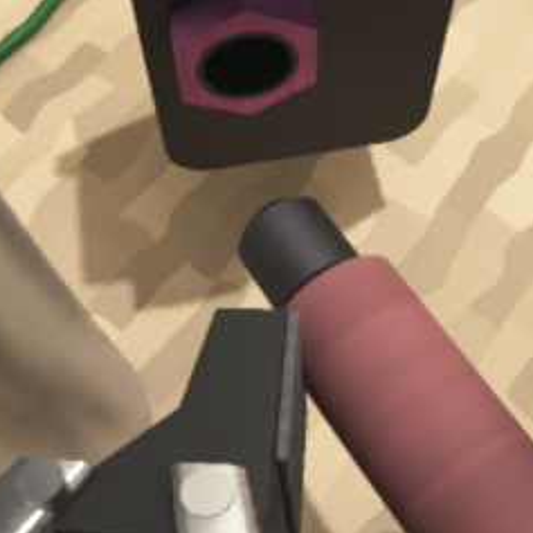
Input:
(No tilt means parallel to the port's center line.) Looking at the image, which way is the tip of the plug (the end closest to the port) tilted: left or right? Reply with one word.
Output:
left
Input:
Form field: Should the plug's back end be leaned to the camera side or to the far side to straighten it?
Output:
The back end should be leaned 6° to the far side.
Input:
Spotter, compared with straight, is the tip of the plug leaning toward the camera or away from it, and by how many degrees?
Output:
Away from the camera, 6°
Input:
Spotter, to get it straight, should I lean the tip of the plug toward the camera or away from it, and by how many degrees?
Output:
Toward the camera, 6°
